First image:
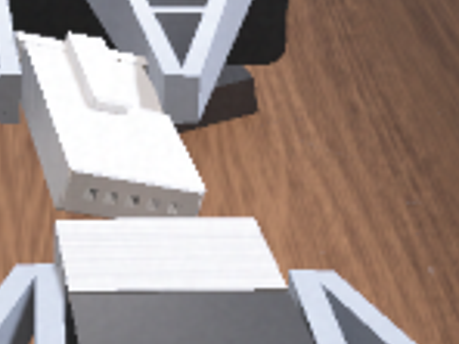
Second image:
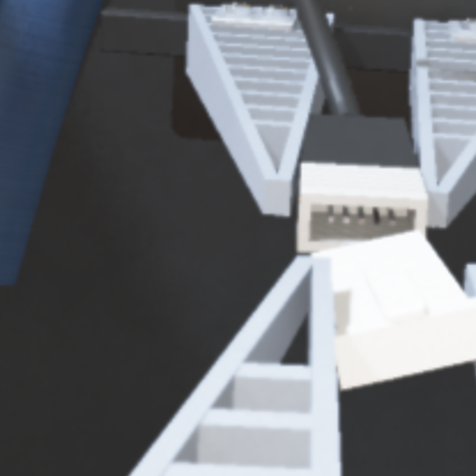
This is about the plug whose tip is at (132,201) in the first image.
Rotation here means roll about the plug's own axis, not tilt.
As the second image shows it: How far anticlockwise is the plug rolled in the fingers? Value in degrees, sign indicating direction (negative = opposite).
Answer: 13.8
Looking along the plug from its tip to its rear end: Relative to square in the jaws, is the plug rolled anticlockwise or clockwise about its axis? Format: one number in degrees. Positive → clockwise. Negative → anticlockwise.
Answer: 13.8
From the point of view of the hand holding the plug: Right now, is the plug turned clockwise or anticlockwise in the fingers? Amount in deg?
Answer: anticlockwise, 13.8 degrees
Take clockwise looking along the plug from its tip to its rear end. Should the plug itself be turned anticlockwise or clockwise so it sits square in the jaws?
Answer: anticlockwise
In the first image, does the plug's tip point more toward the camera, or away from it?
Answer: toward
